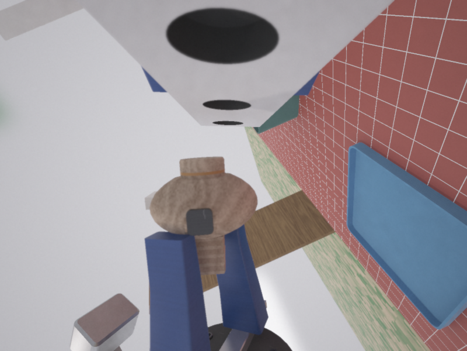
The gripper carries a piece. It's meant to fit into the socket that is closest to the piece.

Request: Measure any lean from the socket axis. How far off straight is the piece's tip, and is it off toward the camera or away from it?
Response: 2°, toward the camera
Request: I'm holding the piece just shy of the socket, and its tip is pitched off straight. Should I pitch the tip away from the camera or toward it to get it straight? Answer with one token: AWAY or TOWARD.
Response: AWAY
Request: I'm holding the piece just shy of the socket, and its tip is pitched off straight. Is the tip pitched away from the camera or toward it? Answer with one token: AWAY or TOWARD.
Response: TOWARD
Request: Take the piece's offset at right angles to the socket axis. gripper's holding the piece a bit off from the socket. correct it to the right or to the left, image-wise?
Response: to the right
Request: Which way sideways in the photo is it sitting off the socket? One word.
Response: left
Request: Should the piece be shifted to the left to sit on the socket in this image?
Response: No
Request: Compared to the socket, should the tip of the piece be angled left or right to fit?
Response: Right.
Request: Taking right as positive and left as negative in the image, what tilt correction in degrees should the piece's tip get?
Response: 4°
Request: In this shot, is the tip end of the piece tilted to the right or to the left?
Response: It's tilted to the left.
